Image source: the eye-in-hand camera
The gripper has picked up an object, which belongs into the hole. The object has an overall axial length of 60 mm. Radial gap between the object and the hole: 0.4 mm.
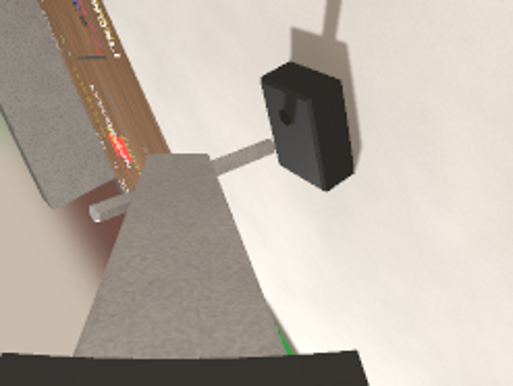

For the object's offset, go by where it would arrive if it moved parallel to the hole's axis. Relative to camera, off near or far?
Far
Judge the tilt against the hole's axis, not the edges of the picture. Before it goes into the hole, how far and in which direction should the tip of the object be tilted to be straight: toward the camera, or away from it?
17° toward the camera
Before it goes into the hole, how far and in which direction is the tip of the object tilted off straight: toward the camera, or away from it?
17° away from the camera
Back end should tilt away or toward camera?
away
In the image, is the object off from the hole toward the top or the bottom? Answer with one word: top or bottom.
bottom
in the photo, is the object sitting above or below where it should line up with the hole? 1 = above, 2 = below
2
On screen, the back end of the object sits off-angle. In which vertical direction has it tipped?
Up
